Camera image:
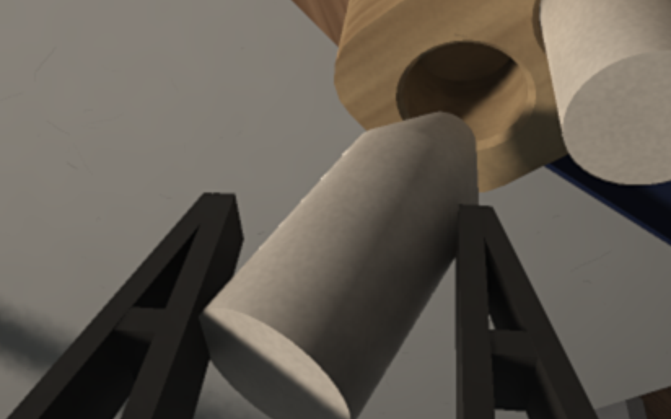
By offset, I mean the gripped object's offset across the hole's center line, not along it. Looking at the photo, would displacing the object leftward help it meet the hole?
No
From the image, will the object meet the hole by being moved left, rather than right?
No
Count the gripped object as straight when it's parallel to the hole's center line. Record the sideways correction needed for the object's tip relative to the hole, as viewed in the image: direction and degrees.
Left, 25°
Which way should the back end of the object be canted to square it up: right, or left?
It should be canted right.
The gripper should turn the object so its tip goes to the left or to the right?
So the tip goes to the left.
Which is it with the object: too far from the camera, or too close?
Too close to the camera, 1 mm.
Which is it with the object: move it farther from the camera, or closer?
Move it farther from the camera, 1 mm.
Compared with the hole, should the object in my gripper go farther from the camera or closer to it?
It should go farther from the camera.
